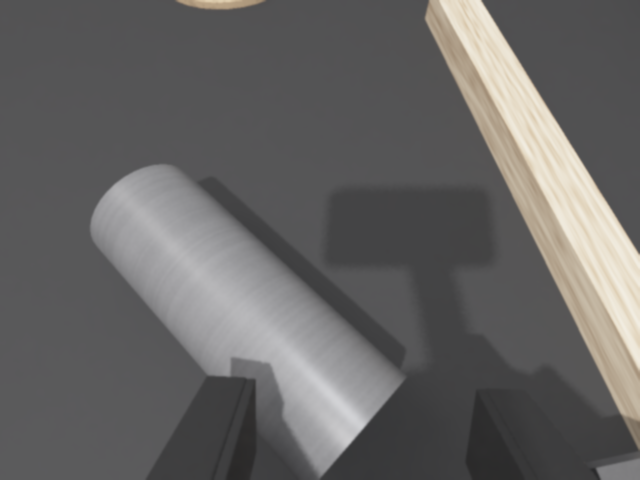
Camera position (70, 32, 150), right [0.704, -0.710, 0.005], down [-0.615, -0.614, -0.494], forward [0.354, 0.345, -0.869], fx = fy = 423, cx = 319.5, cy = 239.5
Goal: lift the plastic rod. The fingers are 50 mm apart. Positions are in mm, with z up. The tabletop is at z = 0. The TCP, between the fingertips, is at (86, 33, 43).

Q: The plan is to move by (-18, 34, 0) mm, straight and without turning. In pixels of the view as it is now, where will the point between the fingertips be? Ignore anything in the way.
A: (211, 370)

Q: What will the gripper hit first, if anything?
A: The plastic rod

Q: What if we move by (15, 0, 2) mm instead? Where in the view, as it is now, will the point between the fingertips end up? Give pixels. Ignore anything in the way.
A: (404, 372)

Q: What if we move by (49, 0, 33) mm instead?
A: (535, 219)
